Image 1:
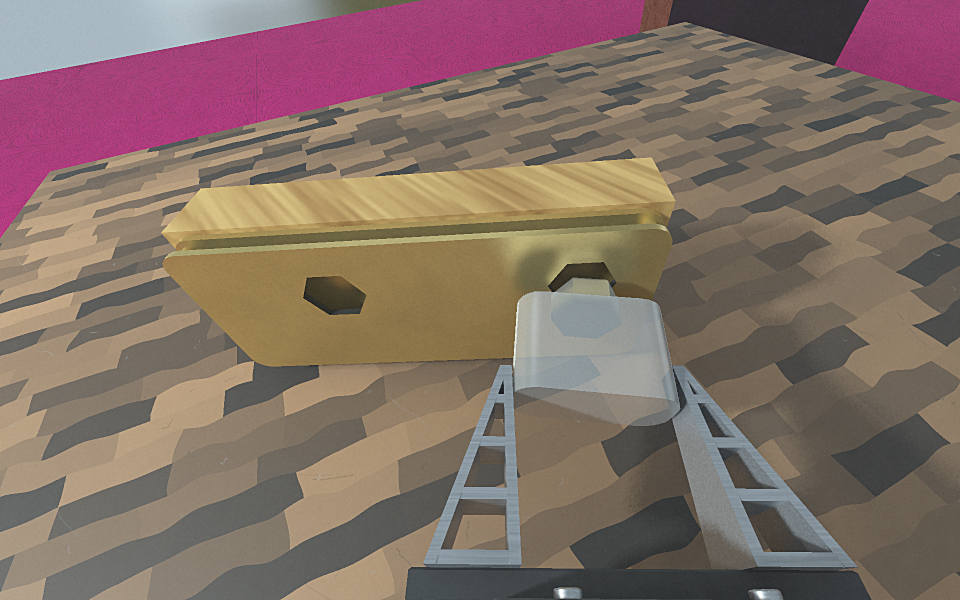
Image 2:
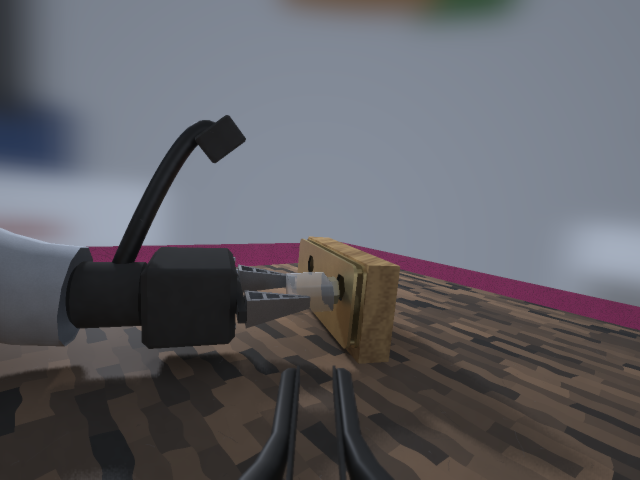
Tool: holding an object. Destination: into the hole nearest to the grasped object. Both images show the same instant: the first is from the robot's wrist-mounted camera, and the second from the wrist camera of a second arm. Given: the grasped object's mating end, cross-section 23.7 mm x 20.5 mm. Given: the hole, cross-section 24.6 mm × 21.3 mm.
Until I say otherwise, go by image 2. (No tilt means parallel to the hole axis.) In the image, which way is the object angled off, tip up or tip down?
Tip up
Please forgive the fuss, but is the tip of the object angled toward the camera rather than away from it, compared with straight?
Yes
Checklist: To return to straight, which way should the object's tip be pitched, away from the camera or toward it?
The tip should be pitched 7° away from the camera.
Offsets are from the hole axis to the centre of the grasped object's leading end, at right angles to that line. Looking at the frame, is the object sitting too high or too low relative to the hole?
Too low
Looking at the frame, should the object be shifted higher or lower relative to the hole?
Higher
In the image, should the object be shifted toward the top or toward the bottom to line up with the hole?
Toward the top
